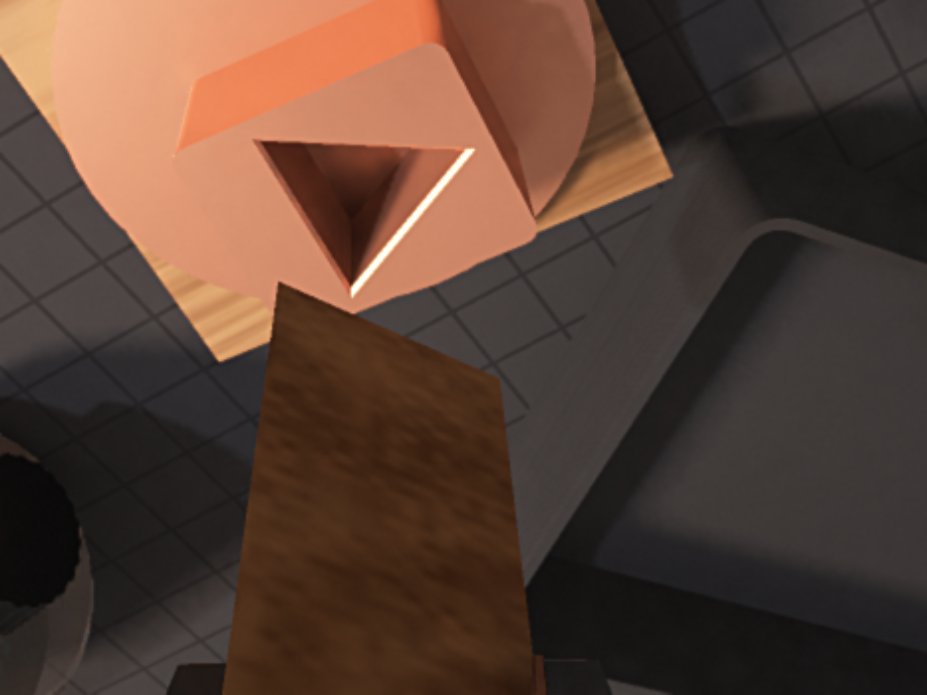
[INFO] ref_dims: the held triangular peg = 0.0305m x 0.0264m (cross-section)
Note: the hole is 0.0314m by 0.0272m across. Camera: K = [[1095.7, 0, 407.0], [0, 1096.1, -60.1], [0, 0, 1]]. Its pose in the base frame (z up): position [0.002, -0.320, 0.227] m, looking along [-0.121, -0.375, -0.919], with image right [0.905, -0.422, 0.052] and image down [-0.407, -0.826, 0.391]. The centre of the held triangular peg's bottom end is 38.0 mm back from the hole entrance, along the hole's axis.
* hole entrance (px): (359, 197)
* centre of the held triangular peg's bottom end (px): (355, 379)
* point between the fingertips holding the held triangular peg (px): (388, 687)
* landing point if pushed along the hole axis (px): (353, 191)
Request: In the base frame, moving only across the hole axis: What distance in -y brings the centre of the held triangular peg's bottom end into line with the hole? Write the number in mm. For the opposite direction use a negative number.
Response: 1
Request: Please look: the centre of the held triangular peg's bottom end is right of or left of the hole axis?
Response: left
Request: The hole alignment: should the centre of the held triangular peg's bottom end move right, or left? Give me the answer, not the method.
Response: right
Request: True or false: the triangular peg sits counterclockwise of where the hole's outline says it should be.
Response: False.
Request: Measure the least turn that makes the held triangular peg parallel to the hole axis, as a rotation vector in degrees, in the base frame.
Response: [0, 2, 0]
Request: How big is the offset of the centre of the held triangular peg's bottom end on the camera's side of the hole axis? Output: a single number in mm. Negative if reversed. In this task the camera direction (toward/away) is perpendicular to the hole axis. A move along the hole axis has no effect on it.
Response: 1
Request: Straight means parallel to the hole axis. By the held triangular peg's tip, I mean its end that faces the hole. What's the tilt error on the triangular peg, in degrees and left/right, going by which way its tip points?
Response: 2.2° right
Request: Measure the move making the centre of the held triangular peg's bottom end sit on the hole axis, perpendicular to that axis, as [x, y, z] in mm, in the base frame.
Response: [0.4, -1.4, 0.0]
